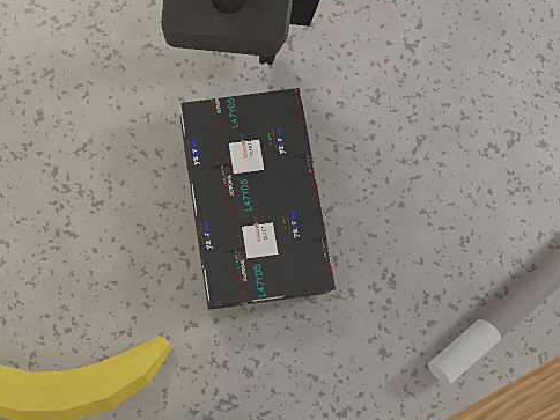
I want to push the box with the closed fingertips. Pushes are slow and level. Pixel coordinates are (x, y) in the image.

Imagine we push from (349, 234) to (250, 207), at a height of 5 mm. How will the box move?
It slides, and turns clockwise by about 15° (seen from above).
